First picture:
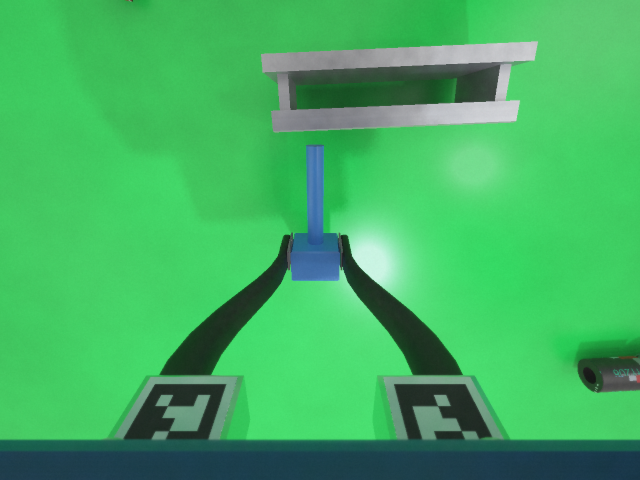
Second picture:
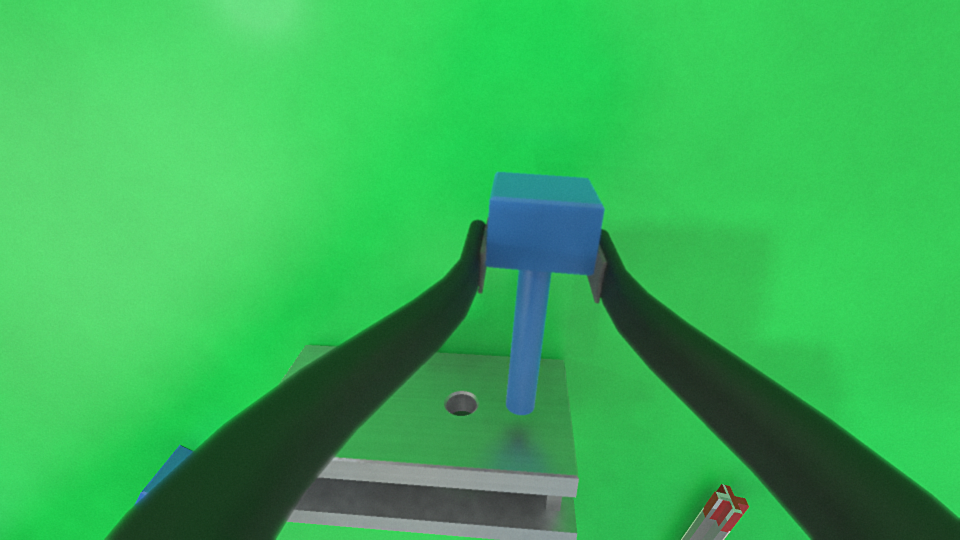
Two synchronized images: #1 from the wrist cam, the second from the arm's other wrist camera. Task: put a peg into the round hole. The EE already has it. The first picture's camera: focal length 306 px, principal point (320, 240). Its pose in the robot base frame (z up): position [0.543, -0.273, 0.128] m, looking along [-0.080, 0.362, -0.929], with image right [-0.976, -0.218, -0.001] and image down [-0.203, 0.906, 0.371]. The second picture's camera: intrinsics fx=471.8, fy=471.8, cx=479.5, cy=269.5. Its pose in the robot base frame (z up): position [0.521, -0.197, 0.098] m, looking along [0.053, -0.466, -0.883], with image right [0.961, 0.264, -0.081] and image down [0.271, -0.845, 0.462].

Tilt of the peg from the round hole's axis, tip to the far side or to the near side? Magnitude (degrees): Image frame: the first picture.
near side, 3 degrees
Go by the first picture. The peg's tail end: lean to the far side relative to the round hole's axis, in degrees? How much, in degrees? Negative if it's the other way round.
3
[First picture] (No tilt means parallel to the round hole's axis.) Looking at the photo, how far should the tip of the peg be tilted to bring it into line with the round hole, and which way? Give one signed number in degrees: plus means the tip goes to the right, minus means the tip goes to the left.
-2°
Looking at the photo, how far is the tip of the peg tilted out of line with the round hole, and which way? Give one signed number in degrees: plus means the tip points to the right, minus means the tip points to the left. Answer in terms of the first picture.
2°
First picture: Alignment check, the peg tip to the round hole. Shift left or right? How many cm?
right, 1.27 cm
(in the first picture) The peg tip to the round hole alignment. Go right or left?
right
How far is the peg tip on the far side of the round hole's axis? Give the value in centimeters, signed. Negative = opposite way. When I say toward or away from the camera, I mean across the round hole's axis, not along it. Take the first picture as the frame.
-0.52
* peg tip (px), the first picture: (314, 145)
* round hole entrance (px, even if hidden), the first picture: (353, 127)
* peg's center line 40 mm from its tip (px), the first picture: (315, 254)
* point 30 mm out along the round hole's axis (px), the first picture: (352, 213)
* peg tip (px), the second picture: (520, 405)
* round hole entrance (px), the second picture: (461, 403)
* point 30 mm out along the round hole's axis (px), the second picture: (460, 286)
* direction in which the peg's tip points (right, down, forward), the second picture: [-0.05, 0.90, 0.42]
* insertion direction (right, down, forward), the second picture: [-0.01, 0.89, 0.46]
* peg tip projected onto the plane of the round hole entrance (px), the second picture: (518, 422)
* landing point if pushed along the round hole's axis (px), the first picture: (314, 129)
